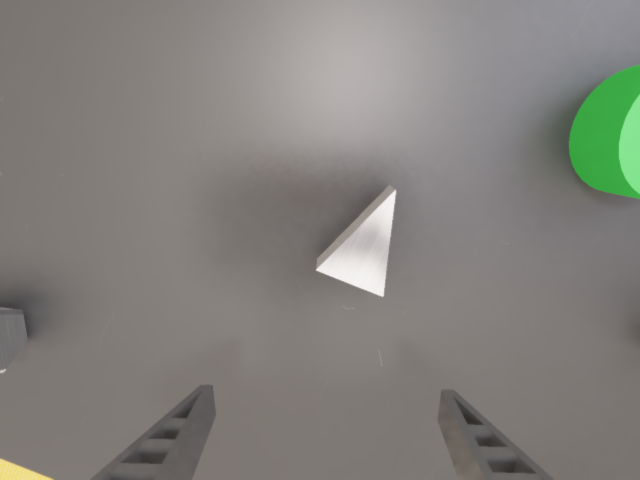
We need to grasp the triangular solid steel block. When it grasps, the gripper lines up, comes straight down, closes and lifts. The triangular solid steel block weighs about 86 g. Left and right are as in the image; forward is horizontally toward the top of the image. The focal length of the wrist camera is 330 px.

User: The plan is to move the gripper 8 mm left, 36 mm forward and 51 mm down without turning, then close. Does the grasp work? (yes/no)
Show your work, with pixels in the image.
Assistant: Open fingertips: (227, 249) and (393, 251)
Their height above the table: 10 mm
Way in: clear.
The fingers overlap it by 4 mm from their tips.
Width at the pads: 28 mm
Once gripped, the pads press on it about 20° from head-on.
Weight: about 86 g
Center of mass: (362, 248), 3 mm horizontally from the middle of where it's gripped
The pads can hold that.
Answer: yes
